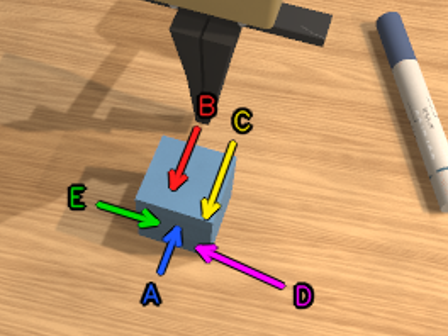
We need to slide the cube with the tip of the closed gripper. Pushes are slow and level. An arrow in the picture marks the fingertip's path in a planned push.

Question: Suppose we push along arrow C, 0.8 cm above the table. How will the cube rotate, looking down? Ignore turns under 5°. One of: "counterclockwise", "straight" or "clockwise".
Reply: clockwise

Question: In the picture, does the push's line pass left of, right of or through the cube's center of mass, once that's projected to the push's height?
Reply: Right of it

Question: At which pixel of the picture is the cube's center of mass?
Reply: (186, 197)

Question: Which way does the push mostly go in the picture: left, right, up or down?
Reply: down

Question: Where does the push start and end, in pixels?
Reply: From (233, 143) to (206, 216)
